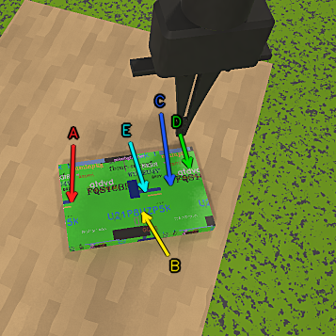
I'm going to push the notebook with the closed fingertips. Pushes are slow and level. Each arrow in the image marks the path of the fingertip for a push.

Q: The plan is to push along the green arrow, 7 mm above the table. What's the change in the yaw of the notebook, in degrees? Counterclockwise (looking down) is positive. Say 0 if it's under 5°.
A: -11
